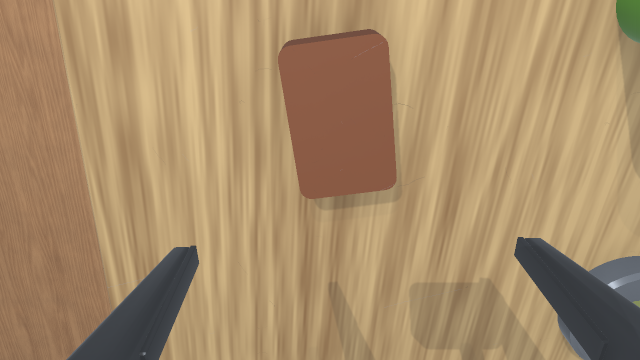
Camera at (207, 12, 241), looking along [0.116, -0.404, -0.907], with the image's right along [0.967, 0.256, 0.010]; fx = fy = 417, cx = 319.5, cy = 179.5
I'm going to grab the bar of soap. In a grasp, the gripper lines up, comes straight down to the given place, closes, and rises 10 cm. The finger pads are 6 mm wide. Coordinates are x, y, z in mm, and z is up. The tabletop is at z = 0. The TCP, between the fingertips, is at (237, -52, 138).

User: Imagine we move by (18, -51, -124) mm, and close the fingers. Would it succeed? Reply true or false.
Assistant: false
